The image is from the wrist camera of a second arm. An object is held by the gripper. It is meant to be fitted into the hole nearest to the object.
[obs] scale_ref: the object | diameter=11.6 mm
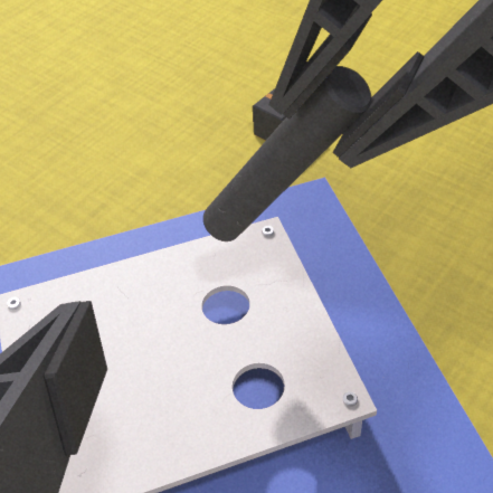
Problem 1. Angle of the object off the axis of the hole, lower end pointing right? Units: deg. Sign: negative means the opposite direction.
-27

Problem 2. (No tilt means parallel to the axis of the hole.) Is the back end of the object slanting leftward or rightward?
It slants rightward.

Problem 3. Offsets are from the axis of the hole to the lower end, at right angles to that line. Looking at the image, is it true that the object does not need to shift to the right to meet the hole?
Yes

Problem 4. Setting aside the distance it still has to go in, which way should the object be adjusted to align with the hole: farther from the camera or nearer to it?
Nearer

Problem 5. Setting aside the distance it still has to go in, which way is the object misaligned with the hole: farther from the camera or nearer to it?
Farther

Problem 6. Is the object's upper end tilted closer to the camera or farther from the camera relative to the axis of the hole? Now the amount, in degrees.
Closer, 17°

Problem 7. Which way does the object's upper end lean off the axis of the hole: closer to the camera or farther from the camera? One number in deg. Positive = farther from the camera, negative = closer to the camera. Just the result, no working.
-17

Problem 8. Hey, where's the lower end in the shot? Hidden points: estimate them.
(221, 223)

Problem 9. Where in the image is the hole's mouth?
(225, 304)

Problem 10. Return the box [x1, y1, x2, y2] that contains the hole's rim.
[201, 285, 249, 324]

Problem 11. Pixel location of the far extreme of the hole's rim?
(223, 285)

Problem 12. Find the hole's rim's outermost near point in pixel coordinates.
(227, 324)

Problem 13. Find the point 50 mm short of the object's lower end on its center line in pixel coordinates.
(313, 125)

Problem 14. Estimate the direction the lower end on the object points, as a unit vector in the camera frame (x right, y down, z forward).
[-0.47, 0.43, 0.77]

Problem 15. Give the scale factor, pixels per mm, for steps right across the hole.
3.3

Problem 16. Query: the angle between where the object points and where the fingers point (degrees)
0°

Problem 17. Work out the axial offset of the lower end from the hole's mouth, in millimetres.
33.4 mm

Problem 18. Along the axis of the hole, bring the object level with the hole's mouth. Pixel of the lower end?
(229, 298)
